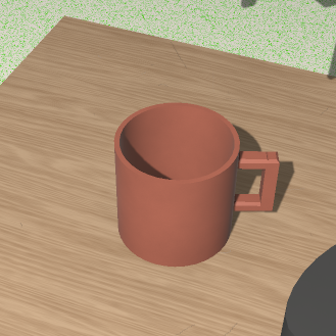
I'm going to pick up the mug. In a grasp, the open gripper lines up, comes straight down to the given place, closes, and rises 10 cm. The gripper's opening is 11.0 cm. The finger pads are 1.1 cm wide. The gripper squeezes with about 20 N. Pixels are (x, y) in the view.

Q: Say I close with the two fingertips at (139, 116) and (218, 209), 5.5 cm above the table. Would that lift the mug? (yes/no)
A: yes
